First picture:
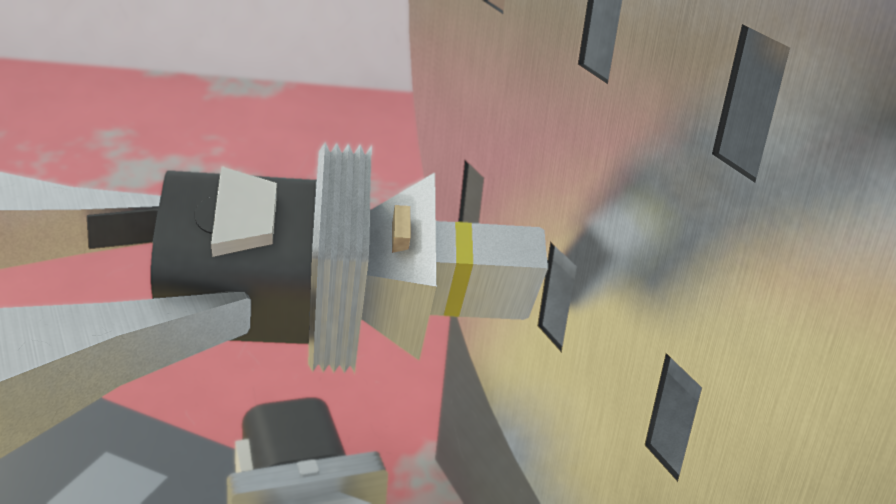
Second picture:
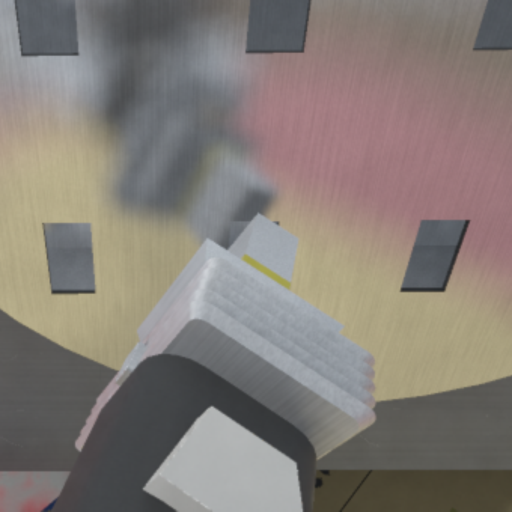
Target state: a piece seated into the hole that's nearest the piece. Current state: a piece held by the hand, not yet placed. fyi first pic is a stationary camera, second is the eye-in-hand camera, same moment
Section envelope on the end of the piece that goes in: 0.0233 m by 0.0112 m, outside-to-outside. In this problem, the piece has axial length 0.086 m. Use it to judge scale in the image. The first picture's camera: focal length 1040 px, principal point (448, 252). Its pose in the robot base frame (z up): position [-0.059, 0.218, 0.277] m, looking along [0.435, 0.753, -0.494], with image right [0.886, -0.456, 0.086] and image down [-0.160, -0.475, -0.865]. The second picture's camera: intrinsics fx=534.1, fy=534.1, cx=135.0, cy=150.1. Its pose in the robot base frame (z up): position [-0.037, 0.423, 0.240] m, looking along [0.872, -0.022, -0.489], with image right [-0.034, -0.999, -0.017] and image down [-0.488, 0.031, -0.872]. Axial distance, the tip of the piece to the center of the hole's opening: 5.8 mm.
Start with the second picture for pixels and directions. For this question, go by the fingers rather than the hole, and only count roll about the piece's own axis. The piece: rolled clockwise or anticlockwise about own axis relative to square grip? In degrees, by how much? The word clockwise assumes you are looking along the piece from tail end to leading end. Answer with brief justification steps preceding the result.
Across its leading end, its midline runs from (234, 241) to (271, 265)
Square in the fingers, that would run from (231, 248) to (274, 258)
So it's rolled about 27° clockwise
Answer: 27° clockwise
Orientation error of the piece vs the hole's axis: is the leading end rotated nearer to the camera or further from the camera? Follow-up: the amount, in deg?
7° further
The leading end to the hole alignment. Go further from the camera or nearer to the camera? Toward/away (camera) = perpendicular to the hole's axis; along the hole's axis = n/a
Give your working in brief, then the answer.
The second picture: leading end at (252, 253), hole at (250, 258)
The first picture: leading end at (536, 275), hole at (555, 297)
Let g be the gap along the axis, d the offset away from the second picture's camera, and s the offset to the right in the second picture
s ≈ 0.9 mm
In the second picture it looks -1.1 mm out along the axis: 0.67 g + 0.74 d = -1.1
In the first picture it looks -6.1 mm across the axis (down is positive): 0.94 d + 0.34 s = -6.1
Solving: g = 5.9 mm, d = -6.8 mm
Answer: Further
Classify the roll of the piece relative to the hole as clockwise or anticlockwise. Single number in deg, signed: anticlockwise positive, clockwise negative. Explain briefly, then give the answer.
Across its leading end, its midline runs from (234, 241) to (271, 265)
Matched to the hole, that would run from (231, 248) to (274, 258)
So it's rolled about 26° clockwise
Answer: -26
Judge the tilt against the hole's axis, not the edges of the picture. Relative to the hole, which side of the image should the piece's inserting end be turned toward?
Left
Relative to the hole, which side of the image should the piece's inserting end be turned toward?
Left
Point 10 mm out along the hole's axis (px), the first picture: (519, 304)
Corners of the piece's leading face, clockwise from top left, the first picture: (544, 229), (547, 268), (528, 317), (526, 280)
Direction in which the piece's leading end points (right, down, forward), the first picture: [0.99, 0.06, 0.12]
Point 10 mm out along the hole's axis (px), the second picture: (258, 285)
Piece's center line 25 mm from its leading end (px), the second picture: (231, 324)
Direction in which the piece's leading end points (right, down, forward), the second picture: [0.36, -0.44, 0.82]
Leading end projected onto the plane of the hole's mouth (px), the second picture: (248, 238)
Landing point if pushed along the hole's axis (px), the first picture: (557, 271)
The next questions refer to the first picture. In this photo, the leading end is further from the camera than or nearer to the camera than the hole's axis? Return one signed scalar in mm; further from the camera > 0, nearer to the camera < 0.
-3.0
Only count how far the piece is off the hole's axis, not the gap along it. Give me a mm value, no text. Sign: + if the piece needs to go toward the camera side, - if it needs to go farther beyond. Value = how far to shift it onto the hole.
-3.0
